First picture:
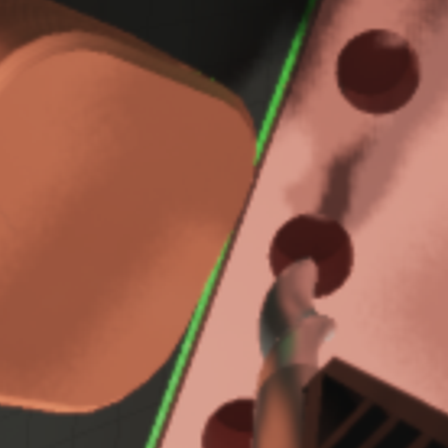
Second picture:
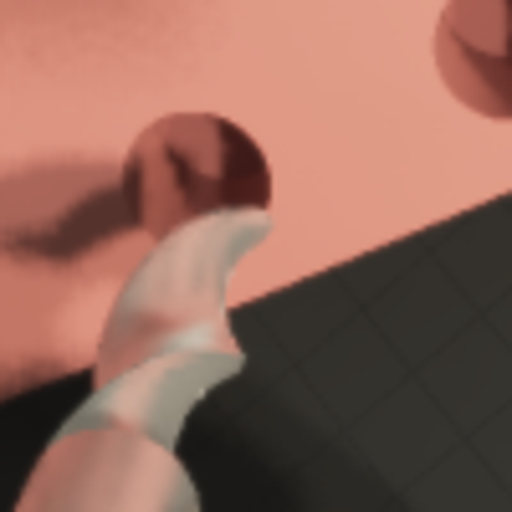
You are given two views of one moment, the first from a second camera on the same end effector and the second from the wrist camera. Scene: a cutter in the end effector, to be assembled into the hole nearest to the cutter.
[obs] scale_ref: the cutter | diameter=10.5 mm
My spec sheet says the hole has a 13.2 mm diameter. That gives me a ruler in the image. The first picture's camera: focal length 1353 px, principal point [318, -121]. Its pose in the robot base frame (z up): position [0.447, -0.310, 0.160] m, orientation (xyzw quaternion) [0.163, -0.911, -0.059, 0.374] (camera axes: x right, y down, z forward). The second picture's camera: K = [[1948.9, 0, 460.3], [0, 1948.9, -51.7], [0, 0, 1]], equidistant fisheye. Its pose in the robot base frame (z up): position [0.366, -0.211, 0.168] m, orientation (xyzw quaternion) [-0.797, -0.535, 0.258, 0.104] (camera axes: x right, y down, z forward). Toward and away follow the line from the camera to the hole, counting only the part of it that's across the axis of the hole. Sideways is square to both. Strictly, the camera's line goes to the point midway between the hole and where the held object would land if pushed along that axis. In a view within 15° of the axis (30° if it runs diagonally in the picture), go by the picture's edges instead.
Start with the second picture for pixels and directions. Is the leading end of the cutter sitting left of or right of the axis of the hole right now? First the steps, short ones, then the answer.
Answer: Leading end at [213, 238], hole at [196, 183]
Gap along the axis ≈ 11.7 mm
Pushed straight in, it lands at [232, 189]
Its miss has a component of 35.6 px right
Scale that way ≈ 11.53 px/mm
Offset = 35.6 / 11.53 = 3.1 mm
Answer: Right
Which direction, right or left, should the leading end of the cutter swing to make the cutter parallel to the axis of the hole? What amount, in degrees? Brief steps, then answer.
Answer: Leading end at [213, 238]
30 mm back along its center line: [152, 400]
If it were straight, that would be at [152, 400]
The difference has a component of 0.0 px left
At about 14.98 px/mm, that's 0.0 / 14.98 = 0.0 mm
Its tail end leans asin(0.0 / 30) = 0° that way
Answer: 0 degrees
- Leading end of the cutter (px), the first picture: [295, 291]
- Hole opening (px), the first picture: [311, 256]
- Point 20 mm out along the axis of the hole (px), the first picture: [314, 295]
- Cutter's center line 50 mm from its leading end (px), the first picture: [301, 430]
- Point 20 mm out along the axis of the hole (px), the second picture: [158, 271]
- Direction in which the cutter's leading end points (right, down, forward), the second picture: [0.02, -0.22, 0.97]
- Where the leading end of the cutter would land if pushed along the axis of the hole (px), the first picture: [295, 269]
